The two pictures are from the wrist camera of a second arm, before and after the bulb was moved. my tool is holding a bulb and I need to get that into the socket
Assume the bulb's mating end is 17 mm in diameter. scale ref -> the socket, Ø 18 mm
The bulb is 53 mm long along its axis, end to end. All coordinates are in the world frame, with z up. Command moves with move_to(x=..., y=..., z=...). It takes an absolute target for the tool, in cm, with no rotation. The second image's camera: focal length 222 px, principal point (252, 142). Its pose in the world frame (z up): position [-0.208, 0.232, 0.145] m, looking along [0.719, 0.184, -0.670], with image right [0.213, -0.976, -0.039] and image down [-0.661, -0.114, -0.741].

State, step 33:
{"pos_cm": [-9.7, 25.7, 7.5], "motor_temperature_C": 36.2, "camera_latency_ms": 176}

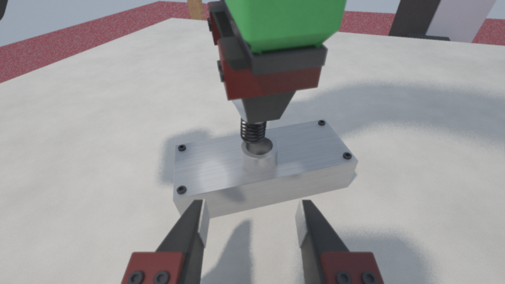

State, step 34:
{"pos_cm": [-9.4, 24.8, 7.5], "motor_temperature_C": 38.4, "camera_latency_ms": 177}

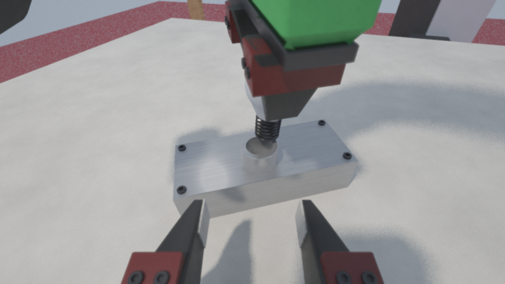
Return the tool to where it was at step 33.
move_to(x=-9.7, y=25.7, z=7.5)
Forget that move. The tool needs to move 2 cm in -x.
move_to(x=-11.4, y=24.8, z=7.5)
